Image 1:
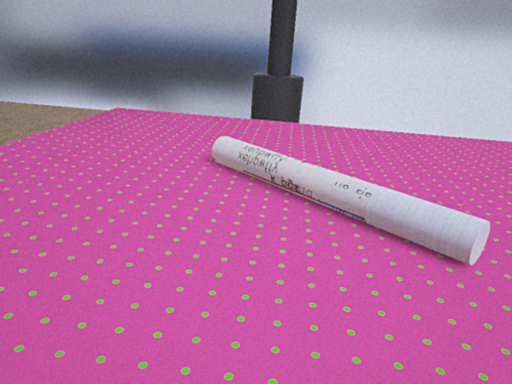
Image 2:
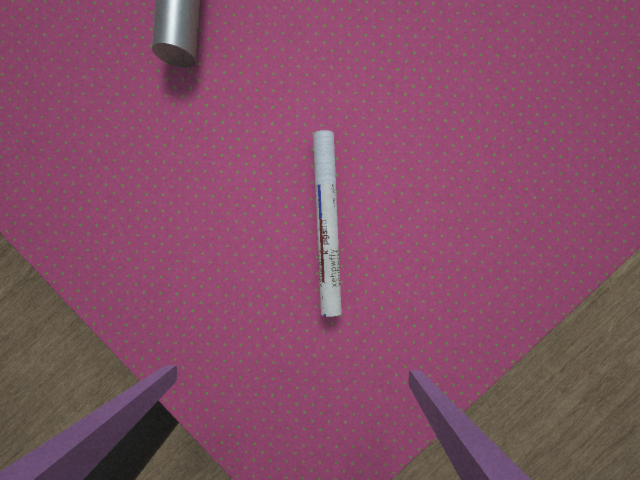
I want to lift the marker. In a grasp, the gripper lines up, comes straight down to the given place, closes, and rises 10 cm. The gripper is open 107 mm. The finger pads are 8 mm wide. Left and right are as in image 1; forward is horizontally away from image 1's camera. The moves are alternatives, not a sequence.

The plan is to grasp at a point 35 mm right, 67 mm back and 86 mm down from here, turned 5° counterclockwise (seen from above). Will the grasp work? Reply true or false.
false

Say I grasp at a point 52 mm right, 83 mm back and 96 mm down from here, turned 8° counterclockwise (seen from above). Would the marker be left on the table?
No.

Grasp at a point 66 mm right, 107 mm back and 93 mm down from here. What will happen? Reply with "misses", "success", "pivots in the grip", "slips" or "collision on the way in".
success

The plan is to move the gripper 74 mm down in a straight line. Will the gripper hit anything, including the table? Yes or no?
No

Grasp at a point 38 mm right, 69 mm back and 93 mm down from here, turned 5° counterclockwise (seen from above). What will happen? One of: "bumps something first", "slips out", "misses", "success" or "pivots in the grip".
success

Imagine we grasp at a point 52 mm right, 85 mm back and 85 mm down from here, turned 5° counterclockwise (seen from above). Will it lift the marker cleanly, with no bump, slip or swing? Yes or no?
No

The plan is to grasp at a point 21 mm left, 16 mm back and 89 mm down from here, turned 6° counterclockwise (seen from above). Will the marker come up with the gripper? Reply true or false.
false

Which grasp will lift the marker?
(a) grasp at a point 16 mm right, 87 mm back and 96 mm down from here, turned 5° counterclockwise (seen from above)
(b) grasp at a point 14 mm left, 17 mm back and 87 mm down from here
(a)

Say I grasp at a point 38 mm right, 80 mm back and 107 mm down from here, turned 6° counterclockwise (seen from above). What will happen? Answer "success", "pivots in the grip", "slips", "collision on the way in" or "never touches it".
collision on the way in

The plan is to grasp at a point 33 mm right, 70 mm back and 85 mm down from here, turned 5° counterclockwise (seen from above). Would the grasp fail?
Yes.

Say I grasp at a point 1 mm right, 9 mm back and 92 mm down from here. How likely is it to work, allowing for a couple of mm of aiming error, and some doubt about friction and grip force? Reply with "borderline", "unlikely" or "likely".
likely
